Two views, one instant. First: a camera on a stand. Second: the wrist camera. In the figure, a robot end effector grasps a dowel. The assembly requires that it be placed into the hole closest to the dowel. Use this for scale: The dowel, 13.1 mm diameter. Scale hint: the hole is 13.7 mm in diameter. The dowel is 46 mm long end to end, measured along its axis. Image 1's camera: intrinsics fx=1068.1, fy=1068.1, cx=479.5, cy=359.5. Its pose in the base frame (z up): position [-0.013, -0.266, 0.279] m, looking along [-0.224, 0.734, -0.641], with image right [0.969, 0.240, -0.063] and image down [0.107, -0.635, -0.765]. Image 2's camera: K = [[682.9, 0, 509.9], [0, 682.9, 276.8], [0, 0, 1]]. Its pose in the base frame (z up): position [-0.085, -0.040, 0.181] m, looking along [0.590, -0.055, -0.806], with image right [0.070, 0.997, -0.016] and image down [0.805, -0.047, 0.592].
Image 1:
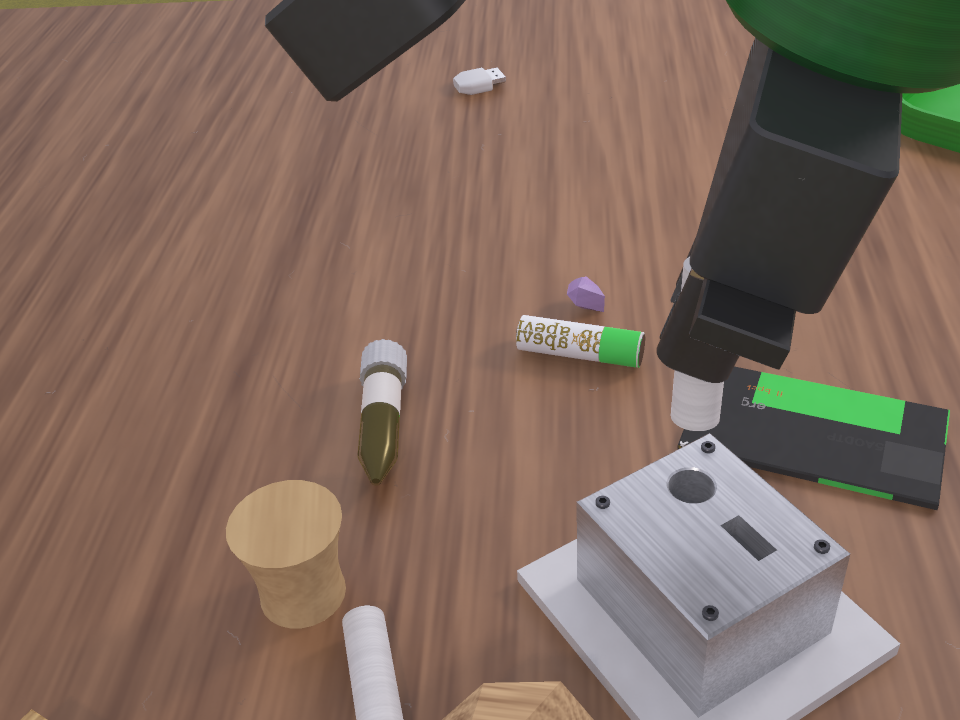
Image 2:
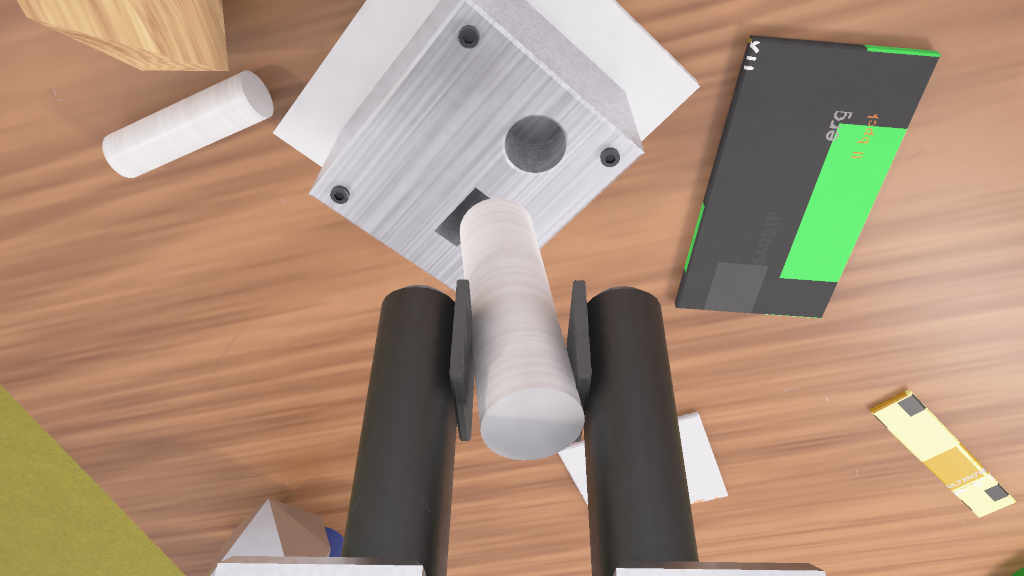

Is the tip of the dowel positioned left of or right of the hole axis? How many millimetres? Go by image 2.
Left, 7.5 mm
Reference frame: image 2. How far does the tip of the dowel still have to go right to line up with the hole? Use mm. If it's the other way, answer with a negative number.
7.5
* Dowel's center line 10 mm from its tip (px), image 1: (698, 386)
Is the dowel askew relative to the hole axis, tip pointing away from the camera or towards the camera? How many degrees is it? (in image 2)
0 degrees
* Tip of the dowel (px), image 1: (695, 416)
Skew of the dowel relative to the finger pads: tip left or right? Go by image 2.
Left
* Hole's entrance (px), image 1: (691, 485)
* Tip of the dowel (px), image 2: (496, 230)
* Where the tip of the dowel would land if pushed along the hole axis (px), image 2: (501, 145)
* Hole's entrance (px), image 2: (535, 146)
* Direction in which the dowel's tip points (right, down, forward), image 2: [-0.12, -0.58, 0.80]
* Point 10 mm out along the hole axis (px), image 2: (536, 167)
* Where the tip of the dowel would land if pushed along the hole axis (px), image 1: (687, 503)
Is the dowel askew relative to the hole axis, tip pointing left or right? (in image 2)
Left
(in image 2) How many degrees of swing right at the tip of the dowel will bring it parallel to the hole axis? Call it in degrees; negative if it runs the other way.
8
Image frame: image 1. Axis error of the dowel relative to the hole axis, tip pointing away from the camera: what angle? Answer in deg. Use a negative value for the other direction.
-8
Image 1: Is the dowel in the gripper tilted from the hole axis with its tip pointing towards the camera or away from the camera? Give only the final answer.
Towards
